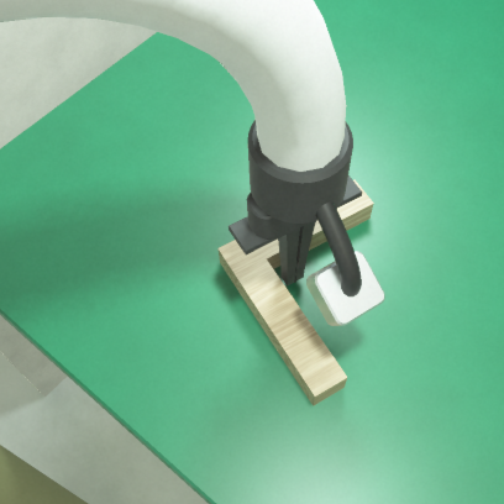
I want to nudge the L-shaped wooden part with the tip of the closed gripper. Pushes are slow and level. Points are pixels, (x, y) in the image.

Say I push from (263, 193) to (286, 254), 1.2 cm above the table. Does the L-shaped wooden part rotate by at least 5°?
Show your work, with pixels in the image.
In the image, it goes mostly down.
The center of mass is at (293, 276).
The push's line passes through the center of mass.
Pushing down, through the center of mass, slides it with almost no turn.
Answer: No.
